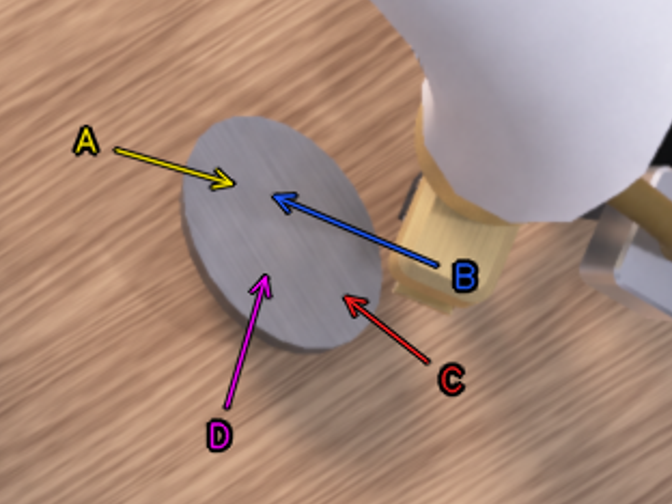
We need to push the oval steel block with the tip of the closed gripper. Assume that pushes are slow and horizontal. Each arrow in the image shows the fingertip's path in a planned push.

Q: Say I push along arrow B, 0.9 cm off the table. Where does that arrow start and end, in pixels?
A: From (436, 265) to (275, 196)

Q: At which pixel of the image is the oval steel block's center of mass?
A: (278, 237)

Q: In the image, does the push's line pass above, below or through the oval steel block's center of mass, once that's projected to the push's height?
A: Above it

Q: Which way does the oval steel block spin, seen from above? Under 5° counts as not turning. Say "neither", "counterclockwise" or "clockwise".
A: counterclockwise
